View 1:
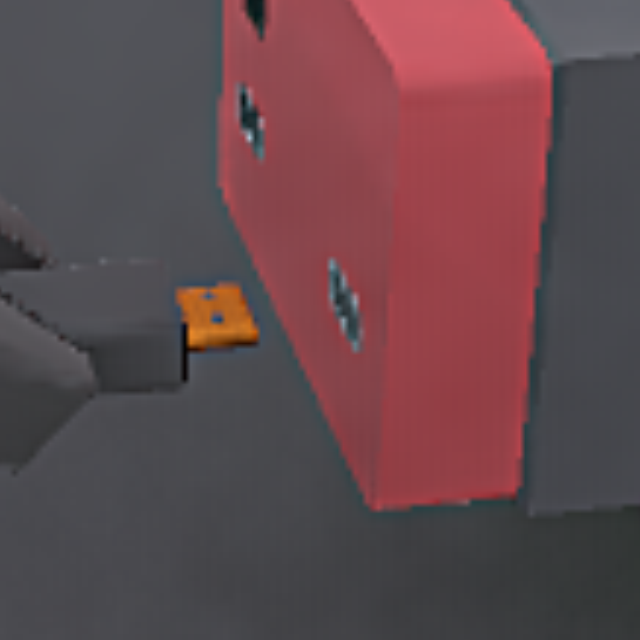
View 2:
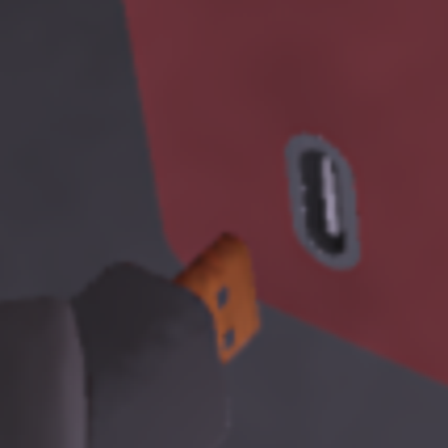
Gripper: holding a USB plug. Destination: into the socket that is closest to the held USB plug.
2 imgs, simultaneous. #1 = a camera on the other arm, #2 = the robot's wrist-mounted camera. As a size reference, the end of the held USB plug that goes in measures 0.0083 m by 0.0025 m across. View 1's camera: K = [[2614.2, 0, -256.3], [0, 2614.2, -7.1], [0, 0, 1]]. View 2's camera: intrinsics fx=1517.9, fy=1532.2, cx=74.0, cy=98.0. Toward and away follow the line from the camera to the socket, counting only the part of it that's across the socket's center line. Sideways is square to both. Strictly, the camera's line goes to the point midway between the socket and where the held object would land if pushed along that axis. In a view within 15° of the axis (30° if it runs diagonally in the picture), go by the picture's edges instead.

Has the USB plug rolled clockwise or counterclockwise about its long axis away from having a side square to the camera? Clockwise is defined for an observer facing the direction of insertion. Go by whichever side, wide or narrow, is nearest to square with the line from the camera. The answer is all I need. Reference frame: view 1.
Clockwise
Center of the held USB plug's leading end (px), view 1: (247, 314)
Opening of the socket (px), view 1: (344, 305)
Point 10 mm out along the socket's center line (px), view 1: (239, 315)
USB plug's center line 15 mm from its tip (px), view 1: (88, 330)
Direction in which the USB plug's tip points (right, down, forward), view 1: [0.99, -0.09, 0.04]
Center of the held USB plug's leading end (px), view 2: (241, 281)
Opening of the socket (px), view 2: (323, 202)
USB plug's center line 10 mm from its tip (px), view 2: (143, 375)
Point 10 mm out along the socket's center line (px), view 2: (234, 287)
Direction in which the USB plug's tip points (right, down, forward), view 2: [0.66, -0.51, 0.55]
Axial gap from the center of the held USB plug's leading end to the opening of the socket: 9.3 mm
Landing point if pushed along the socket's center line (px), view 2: (323, 202)
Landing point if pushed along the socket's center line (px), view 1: (344, 305)
